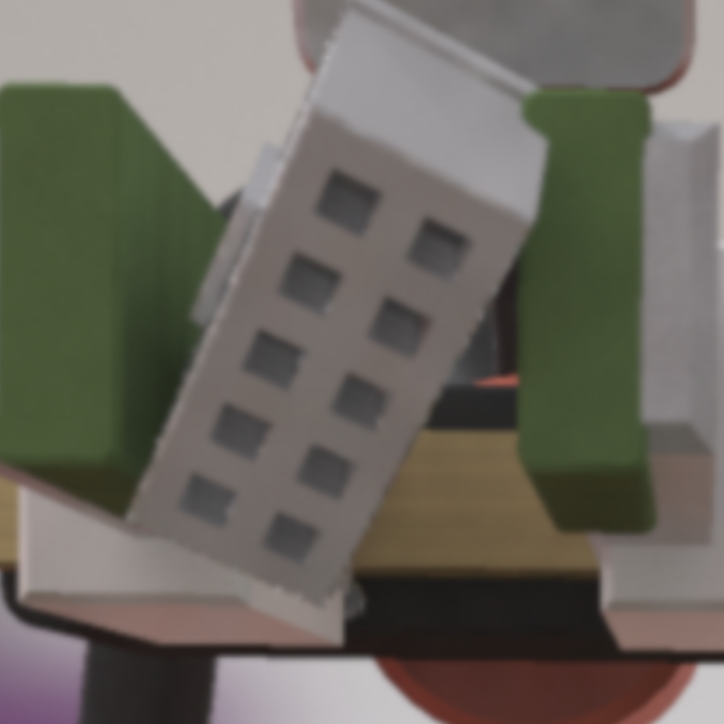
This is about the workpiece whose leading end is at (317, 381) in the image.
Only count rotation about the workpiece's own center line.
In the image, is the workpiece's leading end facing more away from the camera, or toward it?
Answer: toward

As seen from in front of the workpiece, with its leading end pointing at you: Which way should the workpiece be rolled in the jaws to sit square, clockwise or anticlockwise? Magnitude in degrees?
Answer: anticlockwise, 29°
